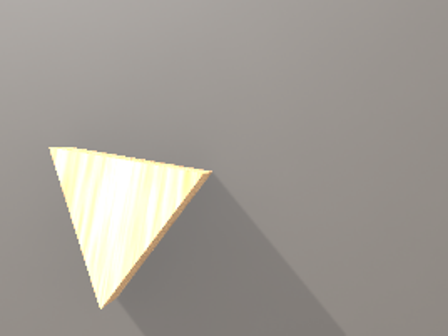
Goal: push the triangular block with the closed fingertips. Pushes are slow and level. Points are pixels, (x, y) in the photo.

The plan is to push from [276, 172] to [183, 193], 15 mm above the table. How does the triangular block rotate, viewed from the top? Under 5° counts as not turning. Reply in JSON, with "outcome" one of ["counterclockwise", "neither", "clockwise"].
{"outcome": "counterclockwise"}
